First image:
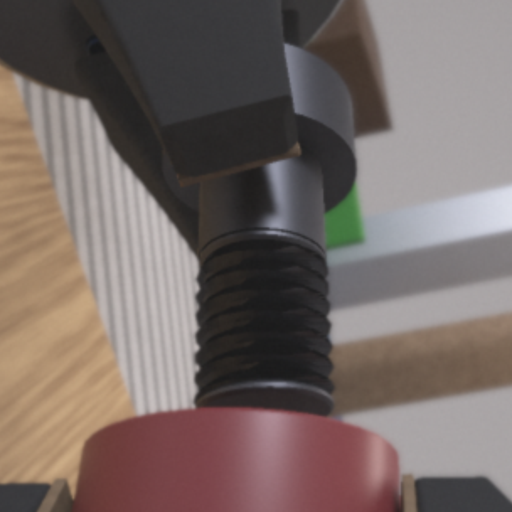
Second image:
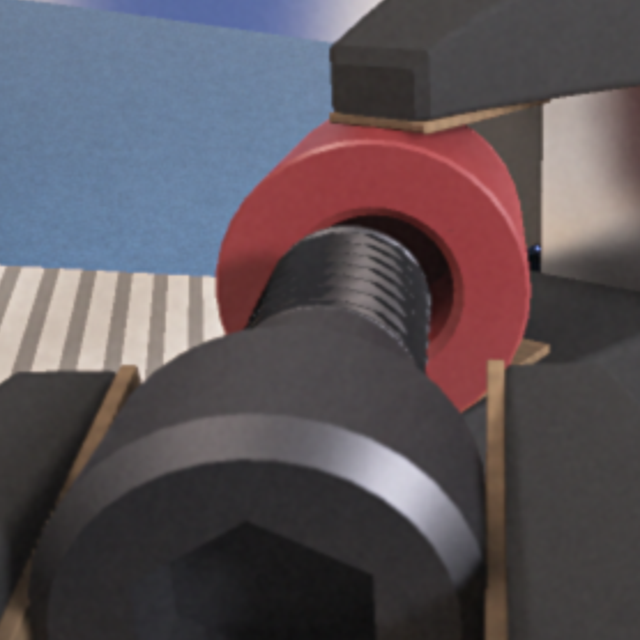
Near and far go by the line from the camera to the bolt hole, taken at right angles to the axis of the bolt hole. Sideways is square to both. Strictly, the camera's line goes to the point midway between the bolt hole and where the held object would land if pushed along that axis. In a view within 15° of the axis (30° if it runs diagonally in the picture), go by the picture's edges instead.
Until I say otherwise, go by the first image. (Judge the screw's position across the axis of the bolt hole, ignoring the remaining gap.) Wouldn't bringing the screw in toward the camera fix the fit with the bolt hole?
Yes
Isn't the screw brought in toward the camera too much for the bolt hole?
No
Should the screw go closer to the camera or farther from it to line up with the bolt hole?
Closer
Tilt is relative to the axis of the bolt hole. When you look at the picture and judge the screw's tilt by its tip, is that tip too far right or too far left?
The tip is too far right.
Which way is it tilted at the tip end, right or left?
right
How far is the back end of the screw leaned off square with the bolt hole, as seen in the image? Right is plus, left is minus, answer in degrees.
-4°
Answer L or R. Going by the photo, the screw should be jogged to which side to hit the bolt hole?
L
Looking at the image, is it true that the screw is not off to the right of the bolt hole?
No
